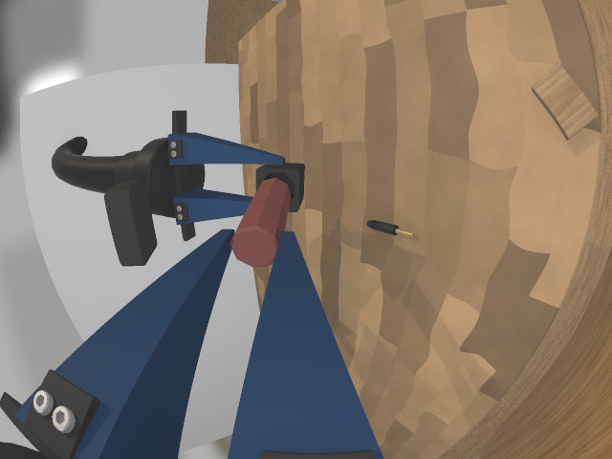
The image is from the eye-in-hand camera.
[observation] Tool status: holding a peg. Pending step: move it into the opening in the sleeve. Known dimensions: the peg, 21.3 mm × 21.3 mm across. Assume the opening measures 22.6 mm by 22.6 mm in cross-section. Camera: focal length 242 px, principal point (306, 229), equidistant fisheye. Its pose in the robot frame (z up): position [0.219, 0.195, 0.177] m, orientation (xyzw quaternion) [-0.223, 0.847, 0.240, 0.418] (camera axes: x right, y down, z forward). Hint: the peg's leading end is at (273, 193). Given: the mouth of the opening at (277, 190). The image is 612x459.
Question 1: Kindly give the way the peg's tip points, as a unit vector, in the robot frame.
[0.80, 0.10, -0.59]
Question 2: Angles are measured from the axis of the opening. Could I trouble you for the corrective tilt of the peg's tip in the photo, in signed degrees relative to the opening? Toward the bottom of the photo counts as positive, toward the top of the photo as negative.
+8.4°
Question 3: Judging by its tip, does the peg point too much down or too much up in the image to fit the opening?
up
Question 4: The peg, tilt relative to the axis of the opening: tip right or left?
left
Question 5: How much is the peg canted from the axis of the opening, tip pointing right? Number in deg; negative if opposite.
-4.6
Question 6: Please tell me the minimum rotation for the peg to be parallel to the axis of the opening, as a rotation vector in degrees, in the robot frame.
[4, 6, 6]
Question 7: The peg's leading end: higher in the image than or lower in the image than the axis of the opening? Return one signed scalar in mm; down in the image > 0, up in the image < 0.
1
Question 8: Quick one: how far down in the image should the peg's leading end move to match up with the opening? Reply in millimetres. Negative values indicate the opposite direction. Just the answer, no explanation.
-1
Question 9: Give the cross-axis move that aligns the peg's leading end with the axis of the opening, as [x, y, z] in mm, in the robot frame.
[-0.4, -0.8, -0.7]
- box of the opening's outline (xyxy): [261, 173, 293, 206]
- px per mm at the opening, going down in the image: 1.4
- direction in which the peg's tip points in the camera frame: [0.02, -0.51, 0.86]
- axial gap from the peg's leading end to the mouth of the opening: 6 mm
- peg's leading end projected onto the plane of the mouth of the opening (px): (275, 191)
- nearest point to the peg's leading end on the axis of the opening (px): (275, 192)
